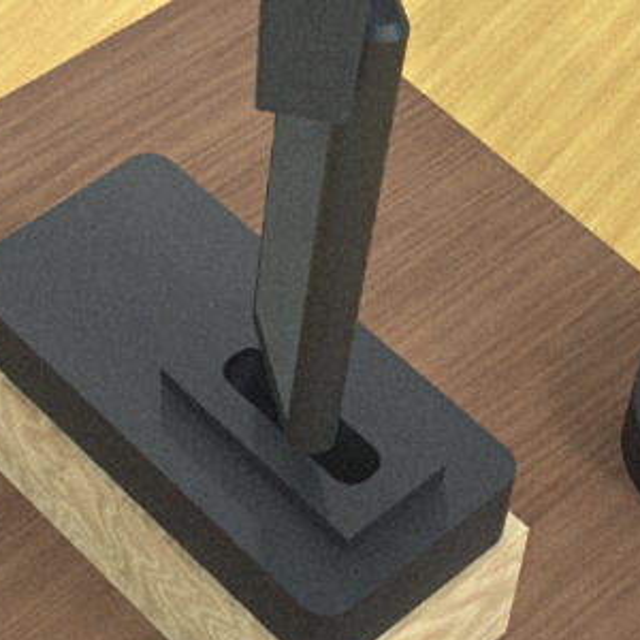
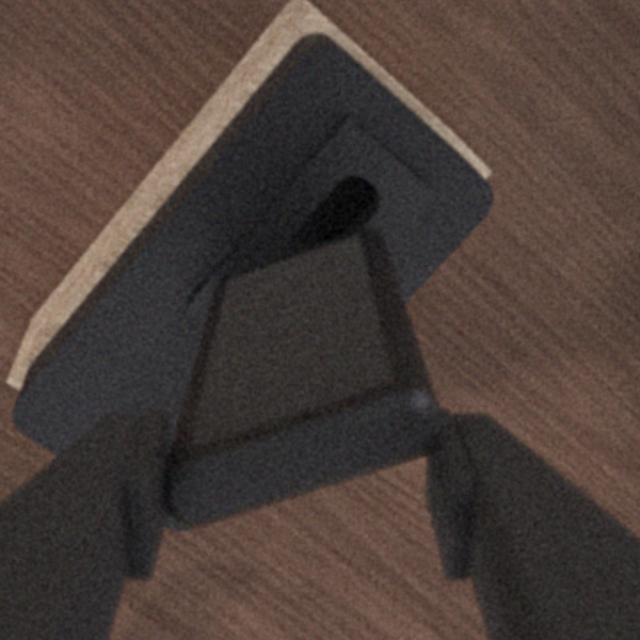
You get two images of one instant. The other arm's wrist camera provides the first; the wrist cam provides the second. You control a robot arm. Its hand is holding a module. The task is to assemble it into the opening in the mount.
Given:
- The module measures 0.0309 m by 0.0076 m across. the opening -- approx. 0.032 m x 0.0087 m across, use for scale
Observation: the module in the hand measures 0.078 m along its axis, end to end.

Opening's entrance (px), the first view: (300,414)
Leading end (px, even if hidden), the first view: (292,381)
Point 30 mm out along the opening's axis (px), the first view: (304,289)
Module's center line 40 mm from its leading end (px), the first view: (320,188)
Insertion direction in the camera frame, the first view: [-0.01, 0.49, 0.87]
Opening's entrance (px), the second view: (310,251)
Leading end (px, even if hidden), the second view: (300,271)
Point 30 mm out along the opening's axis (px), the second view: (328,313)
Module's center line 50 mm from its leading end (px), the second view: (300,371)
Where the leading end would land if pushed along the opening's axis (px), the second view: (297,261)
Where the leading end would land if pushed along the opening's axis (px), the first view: (291,402)
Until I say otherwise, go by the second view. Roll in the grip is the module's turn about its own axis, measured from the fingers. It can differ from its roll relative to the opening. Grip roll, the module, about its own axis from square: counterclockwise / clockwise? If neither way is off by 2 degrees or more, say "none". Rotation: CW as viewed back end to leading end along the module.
Counterclockwise
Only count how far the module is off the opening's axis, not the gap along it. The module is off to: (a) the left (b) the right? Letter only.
a
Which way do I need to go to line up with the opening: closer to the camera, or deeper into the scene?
Closer to the camera.
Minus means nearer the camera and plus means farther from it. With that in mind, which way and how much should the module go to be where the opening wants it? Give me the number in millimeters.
-1 mm
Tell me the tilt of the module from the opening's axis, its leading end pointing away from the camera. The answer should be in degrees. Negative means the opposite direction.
5
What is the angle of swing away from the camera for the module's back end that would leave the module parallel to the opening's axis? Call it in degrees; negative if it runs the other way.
5
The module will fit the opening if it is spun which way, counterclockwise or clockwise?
counterclockwise
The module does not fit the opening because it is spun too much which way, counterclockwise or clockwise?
clockwise
